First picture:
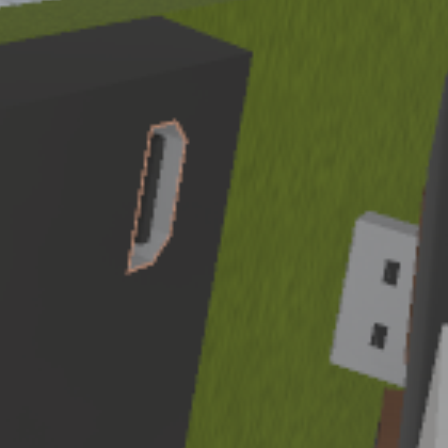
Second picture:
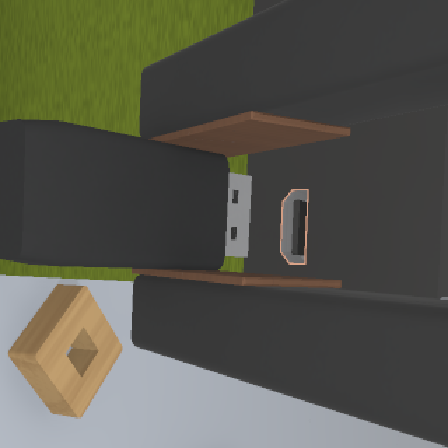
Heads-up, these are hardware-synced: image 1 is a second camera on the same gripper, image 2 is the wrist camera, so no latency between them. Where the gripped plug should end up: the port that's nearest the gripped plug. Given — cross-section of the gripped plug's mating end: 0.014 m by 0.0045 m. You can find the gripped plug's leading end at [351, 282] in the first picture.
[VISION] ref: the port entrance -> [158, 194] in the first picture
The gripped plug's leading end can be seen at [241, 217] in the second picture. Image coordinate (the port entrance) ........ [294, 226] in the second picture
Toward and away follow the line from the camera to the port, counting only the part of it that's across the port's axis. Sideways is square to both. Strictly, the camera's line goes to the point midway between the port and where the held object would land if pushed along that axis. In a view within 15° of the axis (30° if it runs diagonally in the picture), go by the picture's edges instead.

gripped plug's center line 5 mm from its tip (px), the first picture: [401, 298]
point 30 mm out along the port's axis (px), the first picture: [407, 308]
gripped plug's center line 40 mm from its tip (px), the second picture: [48, 195]
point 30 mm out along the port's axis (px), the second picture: [223, 213]
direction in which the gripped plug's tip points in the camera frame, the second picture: [0.66, -0.02, 0.75]
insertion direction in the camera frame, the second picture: [0.46, -0.03, 0.89]
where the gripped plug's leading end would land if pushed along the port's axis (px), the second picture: [294, 226]
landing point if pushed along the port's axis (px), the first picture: [158, 194]
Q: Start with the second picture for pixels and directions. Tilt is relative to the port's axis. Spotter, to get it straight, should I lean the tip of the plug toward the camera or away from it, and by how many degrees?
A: Away from the camera, 13.2°
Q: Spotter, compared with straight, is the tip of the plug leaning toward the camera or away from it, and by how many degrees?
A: Toward the camera, 13.2°
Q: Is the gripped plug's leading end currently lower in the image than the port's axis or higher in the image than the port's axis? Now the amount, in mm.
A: 0 mm
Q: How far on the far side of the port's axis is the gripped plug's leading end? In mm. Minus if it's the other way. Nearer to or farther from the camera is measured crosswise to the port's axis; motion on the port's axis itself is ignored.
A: 0
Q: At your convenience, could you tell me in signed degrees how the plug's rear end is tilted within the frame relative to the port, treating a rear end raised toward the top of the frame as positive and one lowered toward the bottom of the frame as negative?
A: -2.6°
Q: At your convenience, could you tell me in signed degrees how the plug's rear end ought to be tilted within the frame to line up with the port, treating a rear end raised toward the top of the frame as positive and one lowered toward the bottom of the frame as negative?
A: +2.6°
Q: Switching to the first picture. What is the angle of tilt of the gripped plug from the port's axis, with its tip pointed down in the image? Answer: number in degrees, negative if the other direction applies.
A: 6.7
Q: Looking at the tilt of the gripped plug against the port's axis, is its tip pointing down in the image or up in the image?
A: down
